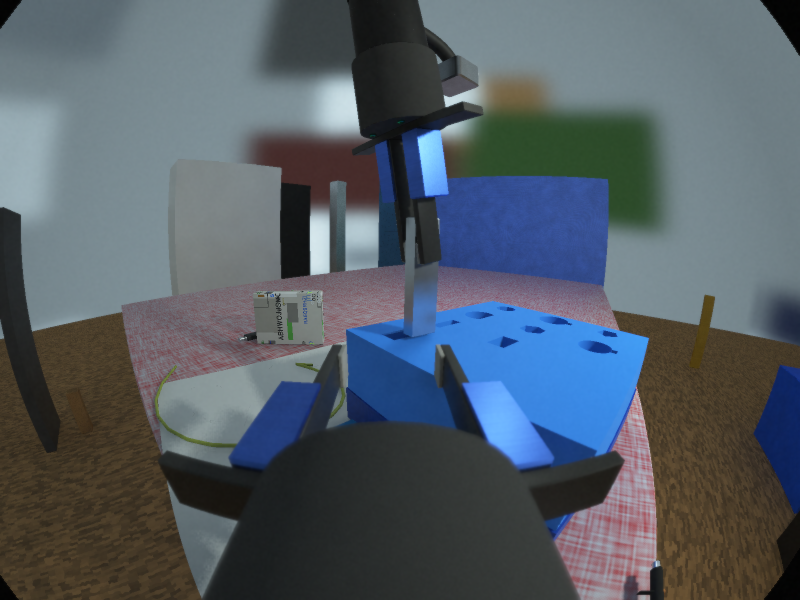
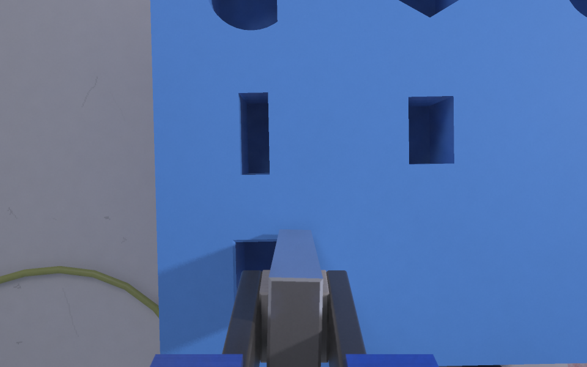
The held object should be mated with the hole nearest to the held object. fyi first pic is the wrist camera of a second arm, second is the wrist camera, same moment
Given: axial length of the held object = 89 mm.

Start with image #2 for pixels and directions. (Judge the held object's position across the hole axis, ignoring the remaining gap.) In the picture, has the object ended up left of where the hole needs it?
No
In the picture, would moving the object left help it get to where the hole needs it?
Yes
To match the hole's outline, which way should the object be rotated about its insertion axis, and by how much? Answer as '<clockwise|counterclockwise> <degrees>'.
counterclockwise 3
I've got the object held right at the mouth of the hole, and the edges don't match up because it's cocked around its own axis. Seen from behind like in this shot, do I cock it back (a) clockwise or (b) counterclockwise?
b
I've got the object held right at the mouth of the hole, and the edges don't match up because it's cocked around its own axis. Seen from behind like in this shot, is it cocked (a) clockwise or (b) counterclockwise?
a
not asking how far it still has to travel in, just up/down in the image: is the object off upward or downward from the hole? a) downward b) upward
b
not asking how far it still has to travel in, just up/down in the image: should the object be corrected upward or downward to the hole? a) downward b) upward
a
